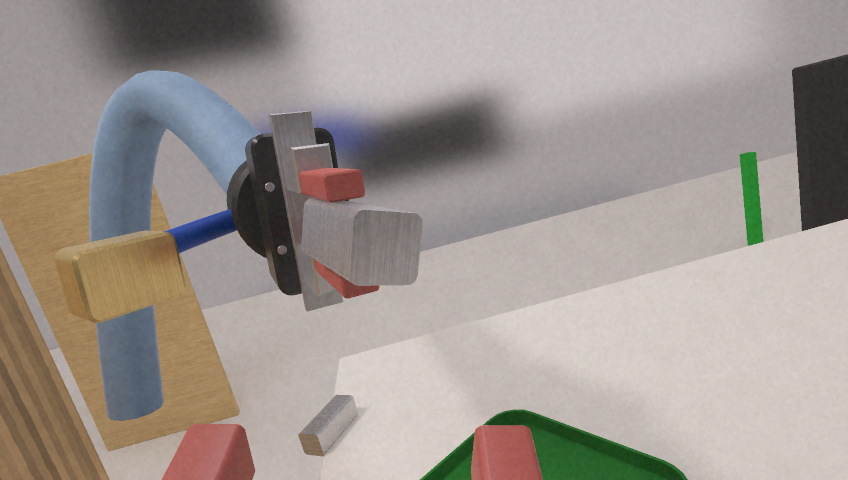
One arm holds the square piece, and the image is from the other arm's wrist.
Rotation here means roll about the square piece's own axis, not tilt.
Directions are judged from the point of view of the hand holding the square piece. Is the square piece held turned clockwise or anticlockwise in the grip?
Anticlockwise

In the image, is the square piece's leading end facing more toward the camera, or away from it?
Toward
